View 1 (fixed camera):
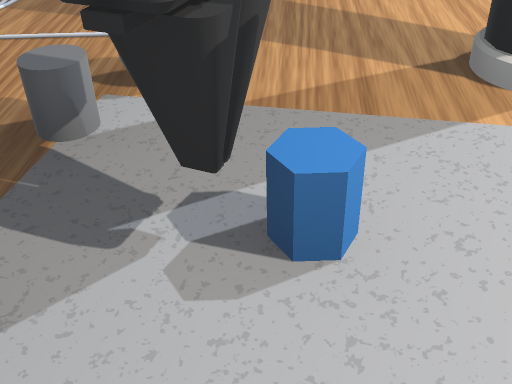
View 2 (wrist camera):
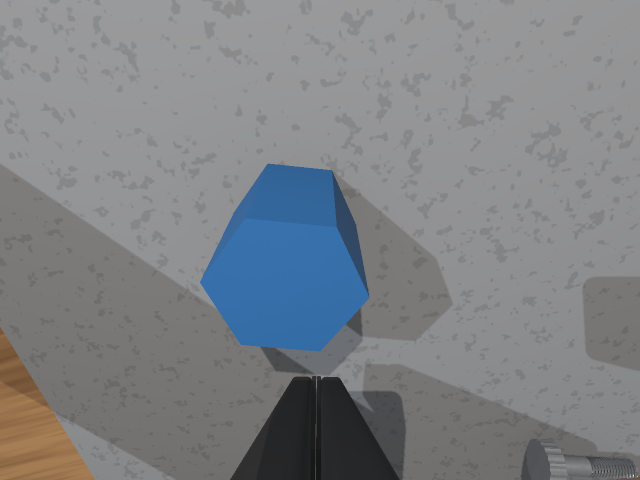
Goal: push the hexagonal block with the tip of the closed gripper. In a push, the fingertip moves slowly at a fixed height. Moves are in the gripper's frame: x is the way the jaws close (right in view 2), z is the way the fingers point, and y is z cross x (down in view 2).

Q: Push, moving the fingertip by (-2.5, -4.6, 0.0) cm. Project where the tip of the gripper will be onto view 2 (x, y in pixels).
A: (223, 266)

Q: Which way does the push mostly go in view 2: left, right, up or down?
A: up

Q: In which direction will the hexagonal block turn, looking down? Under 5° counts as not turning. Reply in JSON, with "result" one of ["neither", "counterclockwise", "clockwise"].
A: {"result": "clockwise"}

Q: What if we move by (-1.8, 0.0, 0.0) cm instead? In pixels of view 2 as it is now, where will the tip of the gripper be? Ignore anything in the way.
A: (257, 394)

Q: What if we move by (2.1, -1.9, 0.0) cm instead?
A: (388, 347)

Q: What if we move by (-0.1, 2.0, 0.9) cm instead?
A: (312, 417)

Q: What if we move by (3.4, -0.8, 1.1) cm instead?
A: (421, 352)
